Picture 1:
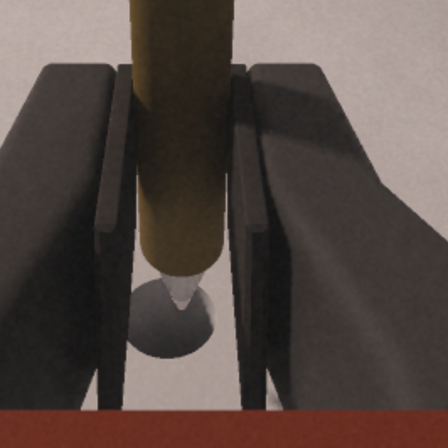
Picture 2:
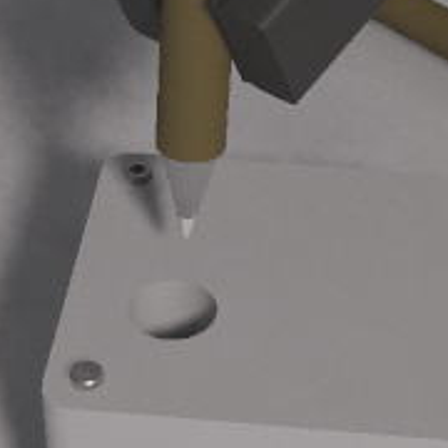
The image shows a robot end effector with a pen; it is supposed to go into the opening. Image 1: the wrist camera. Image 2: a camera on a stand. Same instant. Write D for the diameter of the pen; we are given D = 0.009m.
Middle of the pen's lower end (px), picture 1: [181, 306]
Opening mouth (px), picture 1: [168, 316]
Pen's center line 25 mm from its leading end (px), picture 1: [181, 181]
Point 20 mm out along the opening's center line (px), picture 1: [164, 210]
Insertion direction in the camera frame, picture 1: [0.02, 0.76, 0.65]
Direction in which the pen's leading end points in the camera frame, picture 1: [0.00, 0.68, 0.73]
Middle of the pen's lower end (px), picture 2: [185, 235]
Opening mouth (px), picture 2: [172, 309]
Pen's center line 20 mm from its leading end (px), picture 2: [192, 104]
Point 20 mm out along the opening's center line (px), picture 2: [170, 191]
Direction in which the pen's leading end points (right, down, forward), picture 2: [-0.06, 0.83, 0.55]
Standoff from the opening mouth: 8.7 mm
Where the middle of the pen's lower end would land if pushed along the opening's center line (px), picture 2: [186, 285]
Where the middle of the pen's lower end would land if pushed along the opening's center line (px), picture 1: [183, 350]
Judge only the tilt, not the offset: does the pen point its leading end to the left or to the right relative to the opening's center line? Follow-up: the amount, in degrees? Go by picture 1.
1° left
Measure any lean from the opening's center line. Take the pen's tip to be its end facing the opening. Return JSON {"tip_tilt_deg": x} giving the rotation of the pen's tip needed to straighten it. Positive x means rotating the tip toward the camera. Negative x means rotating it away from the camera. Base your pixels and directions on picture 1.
{"tip_tilt_deg": 6}
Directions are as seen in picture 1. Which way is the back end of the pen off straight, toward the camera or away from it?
Toward the camera, by 6°.
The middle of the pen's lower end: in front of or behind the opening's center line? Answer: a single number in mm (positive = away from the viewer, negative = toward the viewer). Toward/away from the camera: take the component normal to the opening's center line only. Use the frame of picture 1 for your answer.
-4.9
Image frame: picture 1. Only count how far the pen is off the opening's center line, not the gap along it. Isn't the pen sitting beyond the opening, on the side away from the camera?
No
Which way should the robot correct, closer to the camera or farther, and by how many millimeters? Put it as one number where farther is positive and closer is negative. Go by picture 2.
-4.8 mm
